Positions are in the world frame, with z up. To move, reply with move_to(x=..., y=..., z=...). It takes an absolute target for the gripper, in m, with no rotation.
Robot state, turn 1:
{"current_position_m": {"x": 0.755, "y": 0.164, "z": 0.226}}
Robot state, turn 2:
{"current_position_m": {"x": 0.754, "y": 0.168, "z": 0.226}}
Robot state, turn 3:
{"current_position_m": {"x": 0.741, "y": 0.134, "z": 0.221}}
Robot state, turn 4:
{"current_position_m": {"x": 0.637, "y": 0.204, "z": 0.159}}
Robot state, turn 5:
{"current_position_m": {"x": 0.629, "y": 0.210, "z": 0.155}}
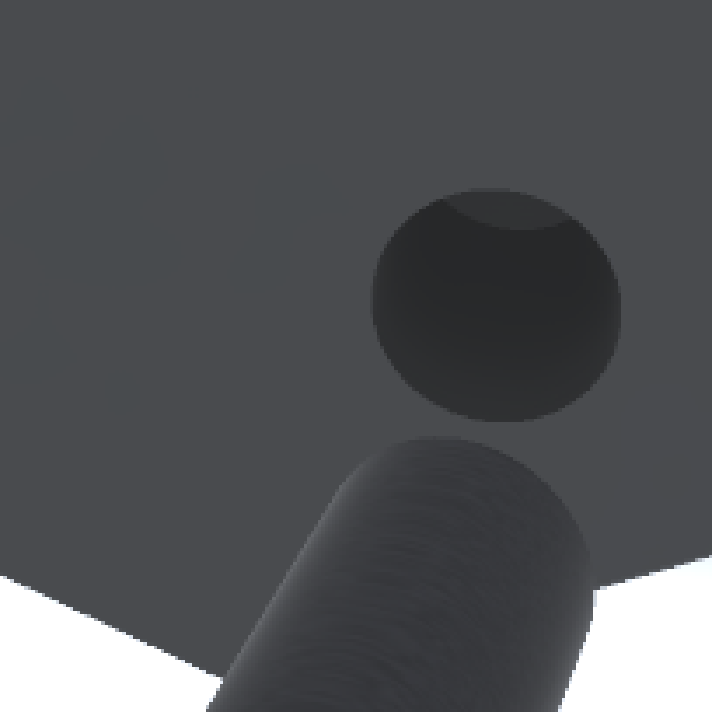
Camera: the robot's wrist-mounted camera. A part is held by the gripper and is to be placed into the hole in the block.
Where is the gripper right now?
{"x": 0.629, "y": 0.210, "z": 0.155}
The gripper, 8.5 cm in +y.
move_to(x=0.629, y=0.295, z=0.155)
